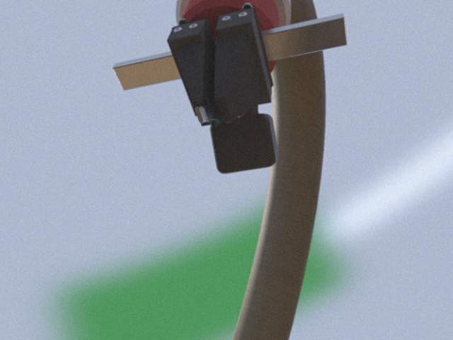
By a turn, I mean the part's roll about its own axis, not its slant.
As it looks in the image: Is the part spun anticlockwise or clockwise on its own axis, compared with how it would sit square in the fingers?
anticlockwise
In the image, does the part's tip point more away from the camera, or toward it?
toward
